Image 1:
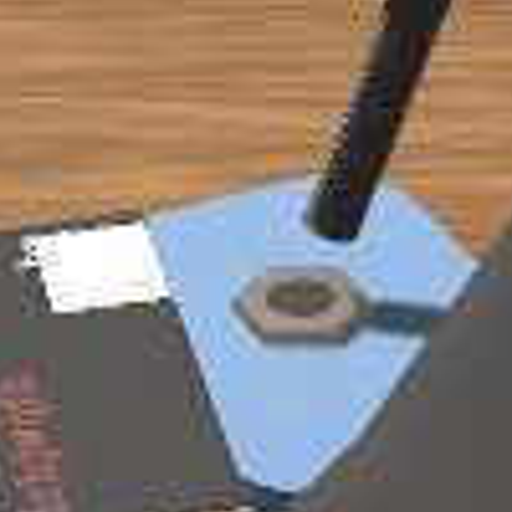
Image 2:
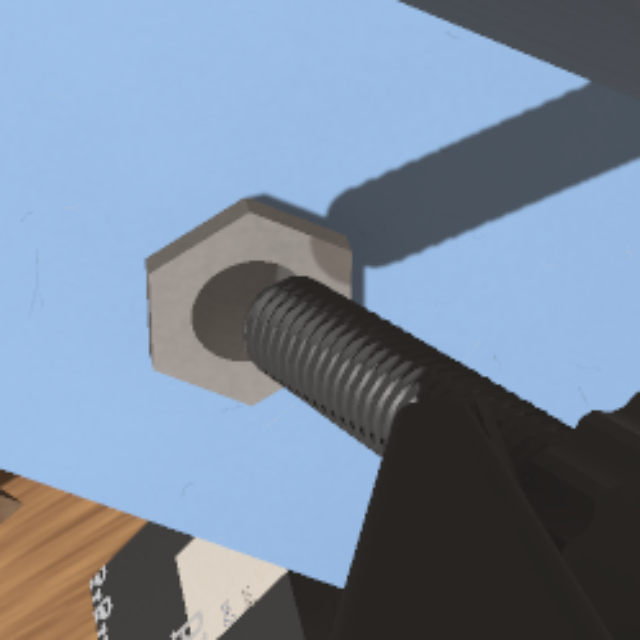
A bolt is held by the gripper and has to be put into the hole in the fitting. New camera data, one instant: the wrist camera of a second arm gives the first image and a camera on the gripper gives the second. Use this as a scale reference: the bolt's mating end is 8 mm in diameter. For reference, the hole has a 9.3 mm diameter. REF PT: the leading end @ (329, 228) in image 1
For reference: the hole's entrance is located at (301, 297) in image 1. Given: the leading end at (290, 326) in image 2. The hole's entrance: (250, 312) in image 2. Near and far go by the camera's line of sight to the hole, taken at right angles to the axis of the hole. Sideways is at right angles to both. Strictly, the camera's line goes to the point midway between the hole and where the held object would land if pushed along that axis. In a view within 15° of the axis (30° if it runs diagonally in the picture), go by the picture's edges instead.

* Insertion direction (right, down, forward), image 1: [0.02, 0.83, 0.55]
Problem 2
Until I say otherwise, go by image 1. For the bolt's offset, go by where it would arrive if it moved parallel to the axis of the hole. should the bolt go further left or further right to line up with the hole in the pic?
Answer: further left
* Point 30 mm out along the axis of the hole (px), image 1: (297, 92)
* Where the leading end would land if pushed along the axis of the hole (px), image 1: (330, 287)
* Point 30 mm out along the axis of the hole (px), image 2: (315, 545)
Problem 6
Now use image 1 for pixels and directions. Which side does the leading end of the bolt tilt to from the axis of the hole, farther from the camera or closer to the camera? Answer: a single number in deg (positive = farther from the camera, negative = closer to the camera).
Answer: -4.7
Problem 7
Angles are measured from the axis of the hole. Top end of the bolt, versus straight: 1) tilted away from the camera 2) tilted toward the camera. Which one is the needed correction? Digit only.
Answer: 2
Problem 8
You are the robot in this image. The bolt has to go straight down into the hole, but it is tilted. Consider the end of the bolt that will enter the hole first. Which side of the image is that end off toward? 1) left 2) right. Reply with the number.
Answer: 1
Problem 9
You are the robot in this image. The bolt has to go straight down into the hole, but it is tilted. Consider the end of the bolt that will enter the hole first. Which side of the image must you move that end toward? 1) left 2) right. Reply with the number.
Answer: 2
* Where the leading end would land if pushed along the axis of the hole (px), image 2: (271, 264)
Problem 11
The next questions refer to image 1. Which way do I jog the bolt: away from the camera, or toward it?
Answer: toward
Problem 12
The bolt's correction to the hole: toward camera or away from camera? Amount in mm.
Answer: Toward camera, 2 mm.
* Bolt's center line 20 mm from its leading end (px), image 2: (408, 402)
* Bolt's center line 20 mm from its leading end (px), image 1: (382, 92)
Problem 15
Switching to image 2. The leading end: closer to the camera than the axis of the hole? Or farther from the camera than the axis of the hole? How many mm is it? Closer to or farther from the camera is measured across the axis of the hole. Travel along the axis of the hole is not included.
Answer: 4 mm closer
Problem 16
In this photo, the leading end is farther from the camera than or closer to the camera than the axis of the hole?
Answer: Closer
